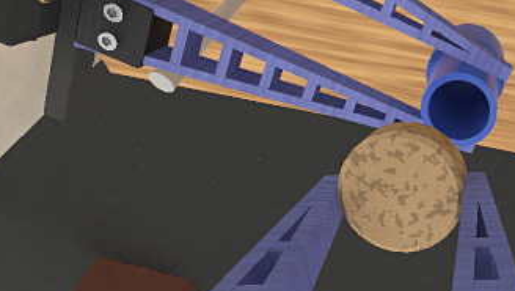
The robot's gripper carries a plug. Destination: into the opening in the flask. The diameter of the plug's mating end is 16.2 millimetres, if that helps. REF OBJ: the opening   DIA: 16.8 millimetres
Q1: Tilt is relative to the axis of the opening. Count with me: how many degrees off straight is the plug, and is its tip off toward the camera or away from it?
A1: 8 degrees, away from the camera.

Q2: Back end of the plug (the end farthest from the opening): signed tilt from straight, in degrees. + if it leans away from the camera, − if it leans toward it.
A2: -8°

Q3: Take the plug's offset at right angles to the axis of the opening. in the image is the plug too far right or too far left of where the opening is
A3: too far left

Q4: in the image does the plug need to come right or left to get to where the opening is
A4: right

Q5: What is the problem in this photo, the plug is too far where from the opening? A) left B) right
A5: A

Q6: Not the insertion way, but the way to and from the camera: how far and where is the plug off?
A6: 2.4 mm too far from the camera

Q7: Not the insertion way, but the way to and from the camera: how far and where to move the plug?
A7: 2.4 mm closer to the camera

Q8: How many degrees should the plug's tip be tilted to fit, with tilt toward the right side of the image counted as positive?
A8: -4°

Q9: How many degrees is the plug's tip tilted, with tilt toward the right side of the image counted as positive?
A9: 4°

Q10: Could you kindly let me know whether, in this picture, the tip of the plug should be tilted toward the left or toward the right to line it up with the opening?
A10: The tip should be tilted toward the left.
